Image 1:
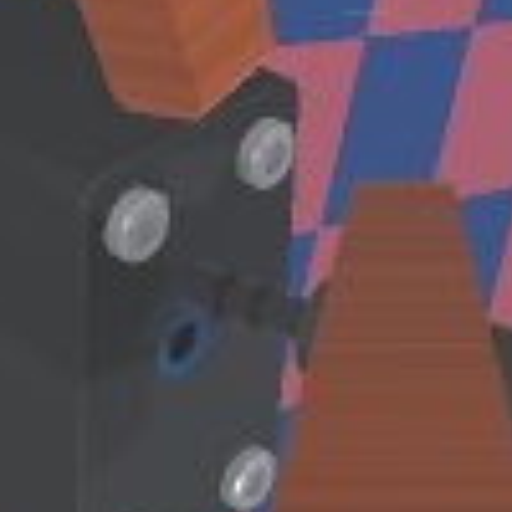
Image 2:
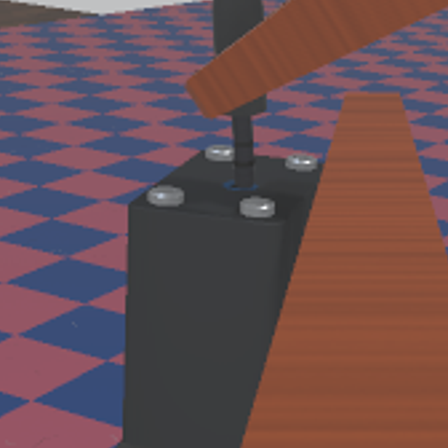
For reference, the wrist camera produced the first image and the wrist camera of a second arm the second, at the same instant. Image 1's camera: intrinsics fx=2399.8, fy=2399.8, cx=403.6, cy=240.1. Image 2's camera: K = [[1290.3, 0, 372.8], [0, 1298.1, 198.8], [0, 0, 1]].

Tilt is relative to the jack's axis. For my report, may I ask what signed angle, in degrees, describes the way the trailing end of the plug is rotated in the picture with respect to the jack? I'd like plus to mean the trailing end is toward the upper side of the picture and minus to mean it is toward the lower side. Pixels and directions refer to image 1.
+7°
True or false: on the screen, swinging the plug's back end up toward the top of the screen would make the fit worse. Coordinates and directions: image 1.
True
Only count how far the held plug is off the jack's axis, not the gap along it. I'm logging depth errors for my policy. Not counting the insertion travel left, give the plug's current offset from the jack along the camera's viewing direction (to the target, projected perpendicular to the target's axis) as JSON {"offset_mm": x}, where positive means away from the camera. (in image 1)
{"offset_mm": -7.7}
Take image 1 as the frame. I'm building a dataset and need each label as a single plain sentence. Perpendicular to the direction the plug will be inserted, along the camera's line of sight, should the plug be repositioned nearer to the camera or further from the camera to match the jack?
It should be repositioned further from the camera.
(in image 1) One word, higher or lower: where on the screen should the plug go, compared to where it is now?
lower
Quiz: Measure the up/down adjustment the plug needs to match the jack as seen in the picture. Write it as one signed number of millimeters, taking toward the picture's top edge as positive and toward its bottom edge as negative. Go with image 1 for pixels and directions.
-4.5 mm
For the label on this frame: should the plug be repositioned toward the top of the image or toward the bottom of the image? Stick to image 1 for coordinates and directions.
Bottom
